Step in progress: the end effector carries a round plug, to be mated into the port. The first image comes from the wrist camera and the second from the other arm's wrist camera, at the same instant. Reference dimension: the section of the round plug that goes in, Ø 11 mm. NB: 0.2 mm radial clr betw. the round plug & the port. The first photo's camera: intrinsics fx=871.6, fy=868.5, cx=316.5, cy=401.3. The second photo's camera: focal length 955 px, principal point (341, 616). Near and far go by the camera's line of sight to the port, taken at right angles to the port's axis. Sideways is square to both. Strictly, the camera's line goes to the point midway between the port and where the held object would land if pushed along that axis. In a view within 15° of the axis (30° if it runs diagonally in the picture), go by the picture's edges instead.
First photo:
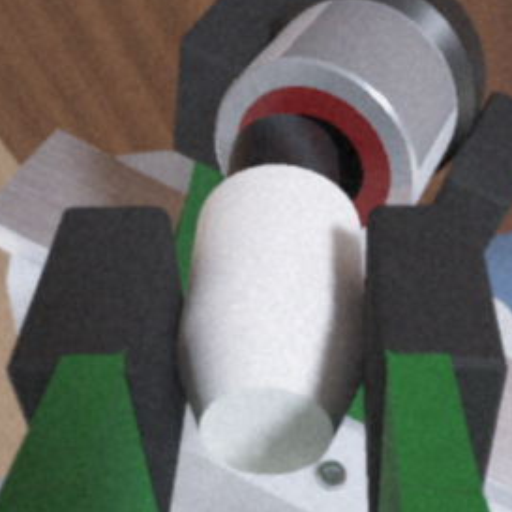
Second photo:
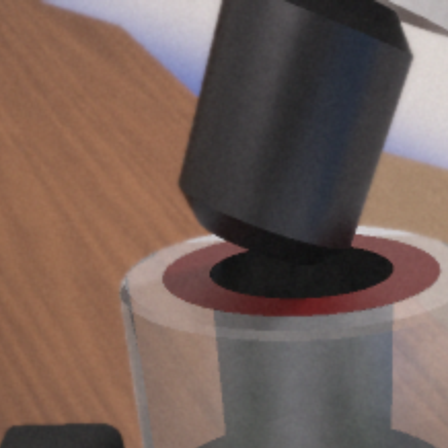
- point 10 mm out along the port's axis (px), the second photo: (294, 87)
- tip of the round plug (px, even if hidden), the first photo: (284, 155)

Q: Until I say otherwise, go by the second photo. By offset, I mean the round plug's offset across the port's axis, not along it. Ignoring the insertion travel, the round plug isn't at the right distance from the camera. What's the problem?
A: It's too far from the camera.

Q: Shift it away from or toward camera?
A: Toward
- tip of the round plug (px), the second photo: (258, 241)
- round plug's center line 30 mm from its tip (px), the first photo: (271, 358)
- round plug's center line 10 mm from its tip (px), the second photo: (308, 65)
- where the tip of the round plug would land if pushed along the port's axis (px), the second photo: (260, 266)

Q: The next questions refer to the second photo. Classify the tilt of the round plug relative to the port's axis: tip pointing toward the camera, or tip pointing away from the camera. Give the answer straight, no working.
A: toward

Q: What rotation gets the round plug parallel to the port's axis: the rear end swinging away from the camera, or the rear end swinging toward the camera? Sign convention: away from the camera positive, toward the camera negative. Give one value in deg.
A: -5

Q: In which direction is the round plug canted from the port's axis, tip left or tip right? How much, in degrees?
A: left, 21°

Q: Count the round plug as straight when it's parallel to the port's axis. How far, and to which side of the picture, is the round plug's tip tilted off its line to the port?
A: 21° to the left
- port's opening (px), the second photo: (301, 269)
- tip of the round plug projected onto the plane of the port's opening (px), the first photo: (290, 148)
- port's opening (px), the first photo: (311, 165)

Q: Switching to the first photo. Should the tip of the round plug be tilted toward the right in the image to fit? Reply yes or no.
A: yes
